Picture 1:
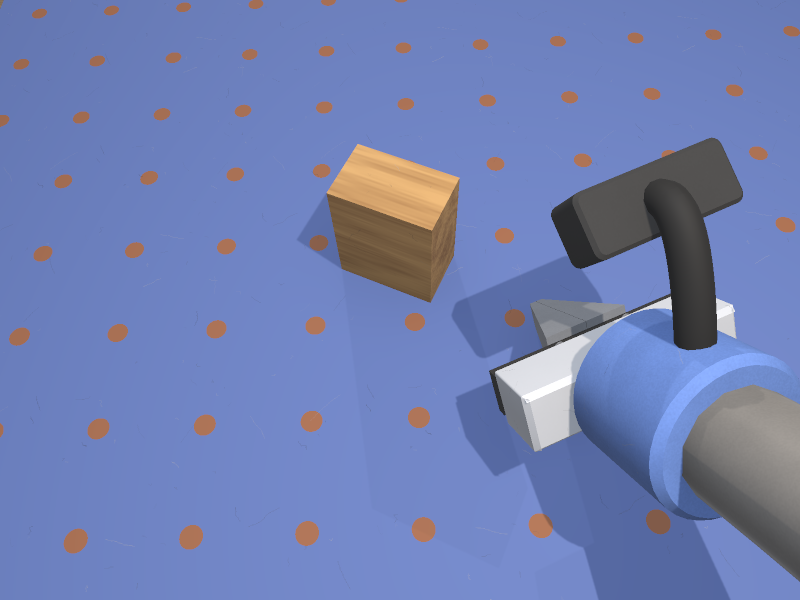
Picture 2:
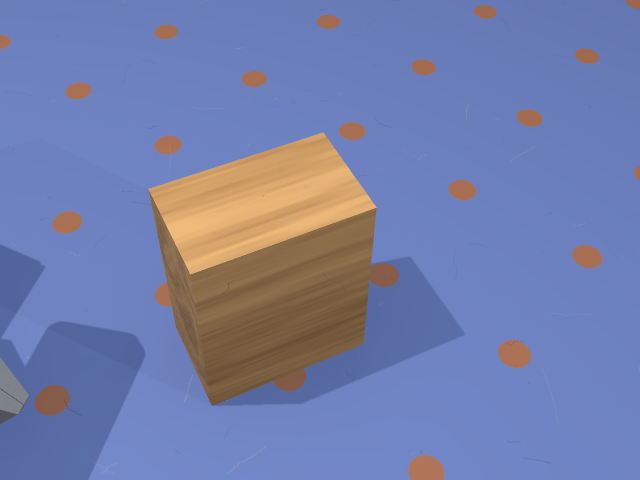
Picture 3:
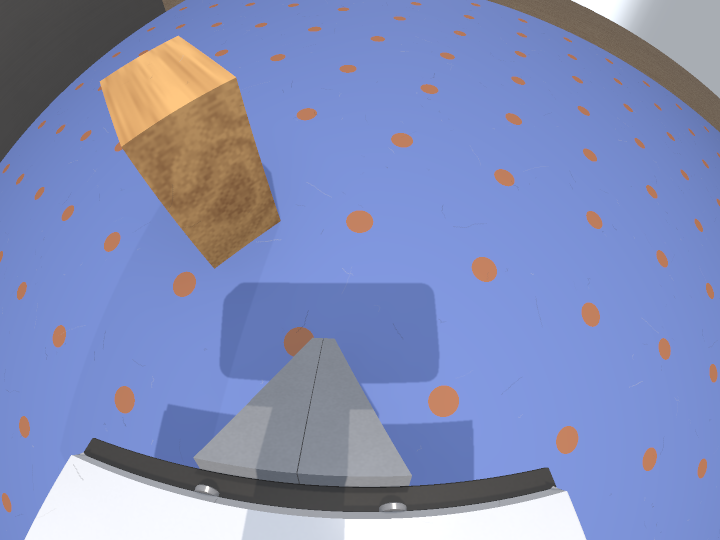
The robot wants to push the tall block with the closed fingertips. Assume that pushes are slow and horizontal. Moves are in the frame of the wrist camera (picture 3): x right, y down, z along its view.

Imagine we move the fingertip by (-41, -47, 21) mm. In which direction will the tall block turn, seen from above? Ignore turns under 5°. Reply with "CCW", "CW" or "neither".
neither

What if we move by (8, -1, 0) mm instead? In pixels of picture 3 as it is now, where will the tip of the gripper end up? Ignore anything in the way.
(347, 350)

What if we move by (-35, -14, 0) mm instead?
(220, 309)

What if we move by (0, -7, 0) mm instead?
(324, 332)

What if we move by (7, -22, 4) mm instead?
(346, 285)
